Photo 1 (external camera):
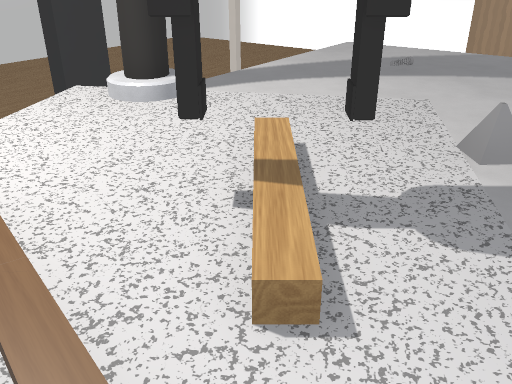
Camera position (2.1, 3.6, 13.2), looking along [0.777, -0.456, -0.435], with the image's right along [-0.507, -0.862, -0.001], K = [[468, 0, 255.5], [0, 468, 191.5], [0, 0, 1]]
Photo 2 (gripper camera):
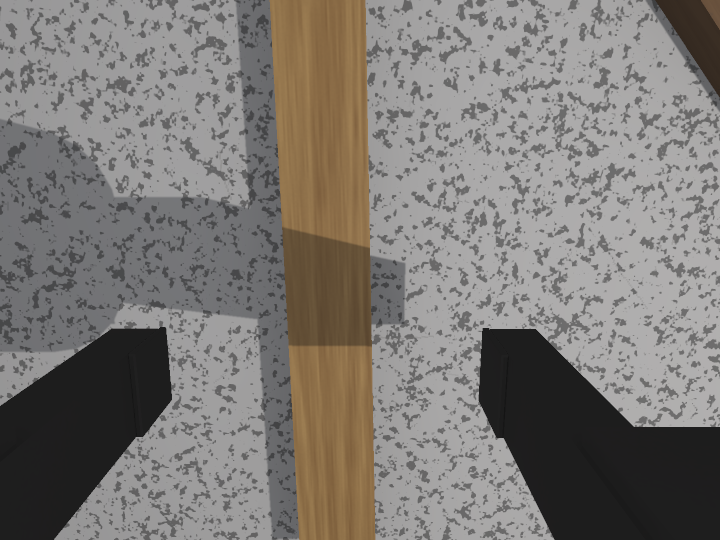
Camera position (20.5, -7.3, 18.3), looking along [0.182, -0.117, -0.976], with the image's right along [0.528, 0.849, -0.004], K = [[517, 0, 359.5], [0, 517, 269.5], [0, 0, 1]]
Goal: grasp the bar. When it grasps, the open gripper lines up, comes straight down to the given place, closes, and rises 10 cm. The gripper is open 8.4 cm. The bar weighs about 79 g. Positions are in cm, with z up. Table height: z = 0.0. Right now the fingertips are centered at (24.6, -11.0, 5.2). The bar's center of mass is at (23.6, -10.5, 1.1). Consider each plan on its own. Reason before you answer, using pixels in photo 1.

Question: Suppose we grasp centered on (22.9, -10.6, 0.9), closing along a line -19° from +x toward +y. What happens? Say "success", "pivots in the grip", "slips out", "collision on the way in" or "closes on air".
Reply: Open fingertips: (267, 167) and (303, 229)
Their height above the table: 0.9 cm
Way in: a finger hits the bar at (253, 150).
Answer: collision on the way in

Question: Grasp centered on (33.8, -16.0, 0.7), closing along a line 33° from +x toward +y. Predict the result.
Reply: Open fingertips: (222, 126) and (313, 140)
Their height above the table: 0.7 cm
Way in: clear.
The fingers overlap it by 1.6 cm from their tips.
They meet a corner or a slope.
That's too steep for friction to hold.
Answer: It slips out as the fingers close.

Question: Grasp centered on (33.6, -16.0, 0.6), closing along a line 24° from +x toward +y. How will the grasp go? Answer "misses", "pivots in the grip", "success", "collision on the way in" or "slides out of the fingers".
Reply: Open fingertips: (227, 125) and (311, 144)
Their height above the table: 0.6 cm
Way in: clear.
The fingers overlap it by 1.7 cm from their tips.
They meet a corner or a slope.
That's too steep for friction to hold.
Answer: slides out of the fingers
